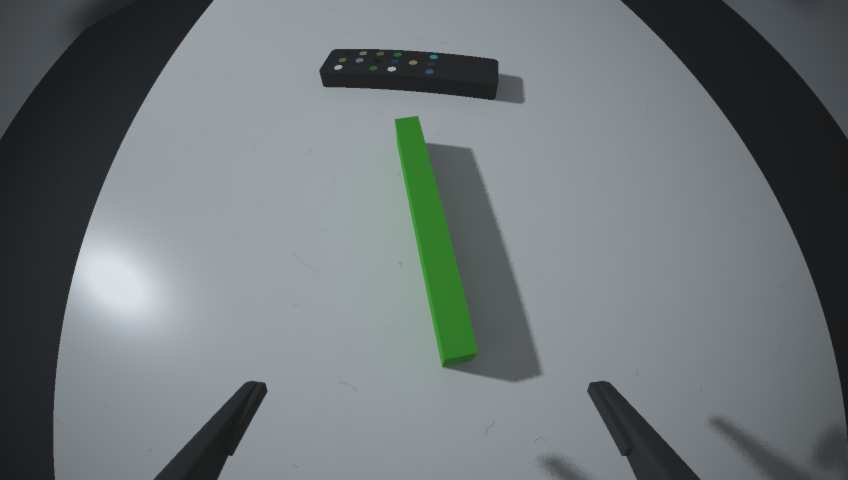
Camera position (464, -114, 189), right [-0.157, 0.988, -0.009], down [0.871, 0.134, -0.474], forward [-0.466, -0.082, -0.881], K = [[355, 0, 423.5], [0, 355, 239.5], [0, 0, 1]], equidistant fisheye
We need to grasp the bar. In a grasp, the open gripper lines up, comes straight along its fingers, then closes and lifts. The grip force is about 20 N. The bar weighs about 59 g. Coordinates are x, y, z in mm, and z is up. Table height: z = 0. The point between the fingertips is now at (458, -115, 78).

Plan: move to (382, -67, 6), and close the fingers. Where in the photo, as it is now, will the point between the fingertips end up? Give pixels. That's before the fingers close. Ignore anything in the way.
(531, 276)

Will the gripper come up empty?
Yes

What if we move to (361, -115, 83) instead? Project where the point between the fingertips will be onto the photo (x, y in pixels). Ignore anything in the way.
(463, 143)

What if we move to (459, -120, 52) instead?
(415, 398)

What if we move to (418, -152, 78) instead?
(340, 261)

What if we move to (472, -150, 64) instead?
(322, 415)
